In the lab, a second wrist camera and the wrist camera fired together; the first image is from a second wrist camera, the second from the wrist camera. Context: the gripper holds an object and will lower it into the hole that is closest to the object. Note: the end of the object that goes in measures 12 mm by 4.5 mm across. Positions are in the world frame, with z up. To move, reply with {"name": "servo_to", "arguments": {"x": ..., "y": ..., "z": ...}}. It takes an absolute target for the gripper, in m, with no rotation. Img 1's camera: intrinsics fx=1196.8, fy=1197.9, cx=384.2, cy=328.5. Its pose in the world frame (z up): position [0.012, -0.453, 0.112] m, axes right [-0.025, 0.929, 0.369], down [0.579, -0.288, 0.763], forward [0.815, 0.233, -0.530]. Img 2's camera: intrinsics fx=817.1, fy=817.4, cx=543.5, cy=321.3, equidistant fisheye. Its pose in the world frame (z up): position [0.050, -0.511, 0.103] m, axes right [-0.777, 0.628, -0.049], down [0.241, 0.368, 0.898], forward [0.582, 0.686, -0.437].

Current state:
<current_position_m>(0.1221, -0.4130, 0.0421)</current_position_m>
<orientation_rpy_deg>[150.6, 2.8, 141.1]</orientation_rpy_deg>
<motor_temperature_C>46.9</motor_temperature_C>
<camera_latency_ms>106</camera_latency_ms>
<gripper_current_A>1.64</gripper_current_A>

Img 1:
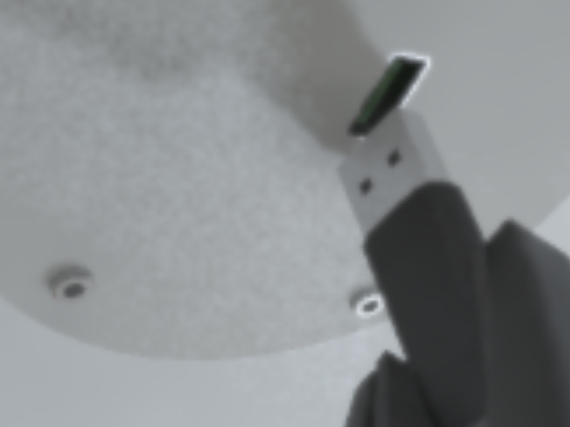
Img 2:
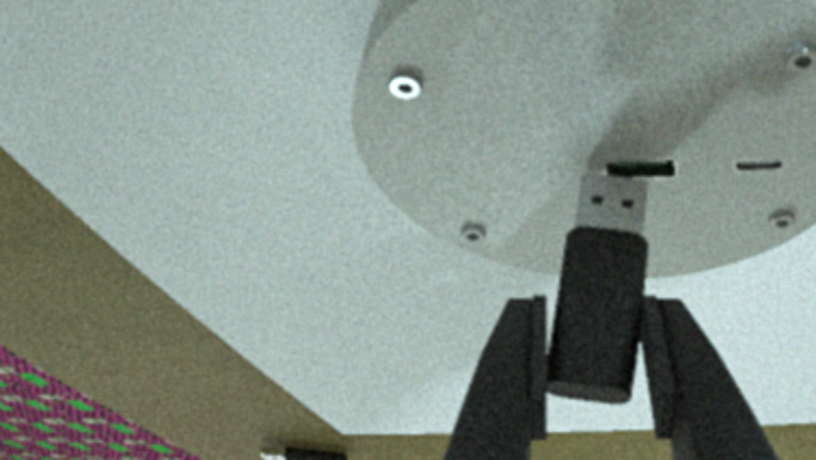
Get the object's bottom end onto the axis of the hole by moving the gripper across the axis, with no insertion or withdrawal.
{"name": "servo_to", "arguments": {"x": 0.1178, "y": -0.4110, "z": 0.0421}}
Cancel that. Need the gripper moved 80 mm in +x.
{"name": "servo_to", "arguments": {"x": 0.2021, "y": -0.4130, "z": 0.0421}}
